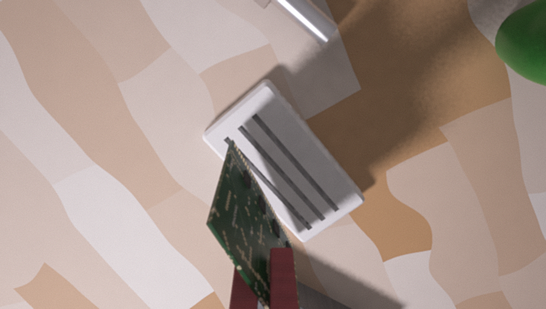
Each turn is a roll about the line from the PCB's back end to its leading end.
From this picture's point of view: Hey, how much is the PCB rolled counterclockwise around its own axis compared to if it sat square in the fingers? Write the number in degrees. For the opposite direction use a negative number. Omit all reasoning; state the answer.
+27
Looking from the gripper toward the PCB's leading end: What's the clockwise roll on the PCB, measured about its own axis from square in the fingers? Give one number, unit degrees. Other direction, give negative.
-27
